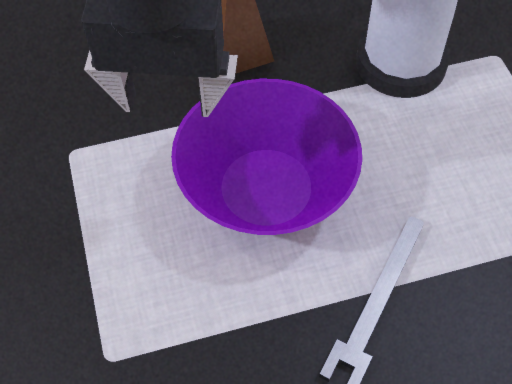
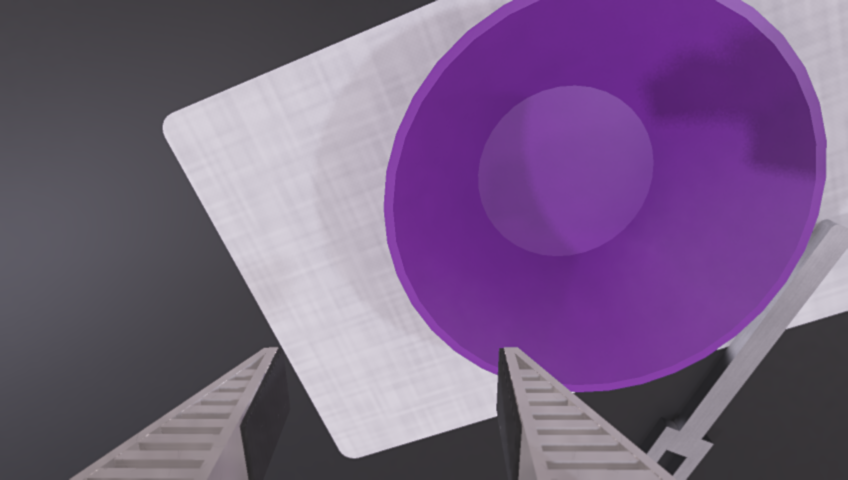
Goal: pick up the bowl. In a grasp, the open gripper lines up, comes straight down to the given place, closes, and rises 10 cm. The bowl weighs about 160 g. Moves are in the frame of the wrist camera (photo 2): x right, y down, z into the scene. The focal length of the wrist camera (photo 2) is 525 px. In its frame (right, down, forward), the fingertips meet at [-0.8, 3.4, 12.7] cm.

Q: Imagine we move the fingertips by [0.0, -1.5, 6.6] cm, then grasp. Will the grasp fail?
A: Yes
